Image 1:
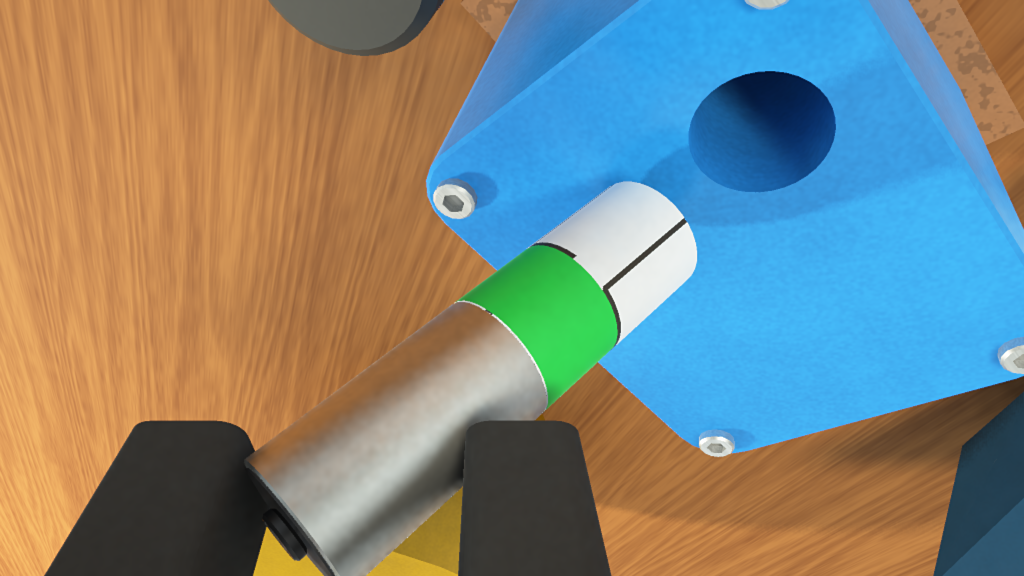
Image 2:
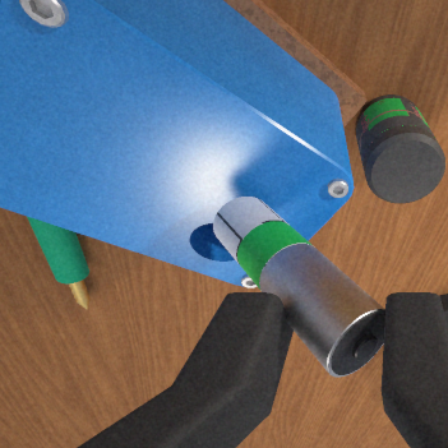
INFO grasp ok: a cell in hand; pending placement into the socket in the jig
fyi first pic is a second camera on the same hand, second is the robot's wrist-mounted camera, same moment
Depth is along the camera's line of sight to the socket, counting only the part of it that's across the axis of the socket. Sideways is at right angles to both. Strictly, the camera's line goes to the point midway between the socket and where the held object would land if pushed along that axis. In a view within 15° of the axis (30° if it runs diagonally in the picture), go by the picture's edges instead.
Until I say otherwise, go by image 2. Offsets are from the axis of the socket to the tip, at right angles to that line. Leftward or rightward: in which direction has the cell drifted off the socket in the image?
Rightward

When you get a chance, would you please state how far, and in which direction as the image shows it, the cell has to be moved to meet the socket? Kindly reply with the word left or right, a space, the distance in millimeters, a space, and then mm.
left 4 mm

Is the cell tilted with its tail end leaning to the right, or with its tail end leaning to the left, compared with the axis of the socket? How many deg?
right, 26°

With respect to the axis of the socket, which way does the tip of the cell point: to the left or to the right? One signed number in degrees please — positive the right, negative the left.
-26

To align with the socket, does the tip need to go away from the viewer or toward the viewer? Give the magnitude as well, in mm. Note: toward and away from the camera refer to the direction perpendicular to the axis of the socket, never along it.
away, 15 mm

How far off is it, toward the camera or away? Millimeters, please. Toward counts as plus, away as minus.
+15 mm

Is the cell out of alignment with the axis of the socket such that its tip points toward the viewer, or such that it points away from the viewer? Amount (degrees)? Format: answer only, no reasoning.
away, 18°
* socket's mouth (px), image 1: (759, 135)
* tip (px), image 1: (647, 233)
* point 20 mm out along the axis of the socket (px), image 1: (765, 254)
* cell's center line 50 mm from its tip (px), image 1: (291, 529)
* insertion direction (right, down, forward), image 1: [0.22, -0.69, 0.69]
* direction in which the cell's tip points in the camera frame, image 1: [0.70, -0.54, 0.47]
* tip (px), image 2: (242, 221)
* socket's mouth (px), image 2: (220, 243)
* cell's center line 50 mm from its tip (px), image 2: (362, 344)
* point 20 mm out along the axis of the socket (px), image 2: (206, 299)
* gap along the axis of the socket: 6 mm
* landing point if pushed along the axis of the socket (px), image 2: (245, 207)
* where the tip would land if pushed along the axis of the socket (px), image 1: (651, 204)
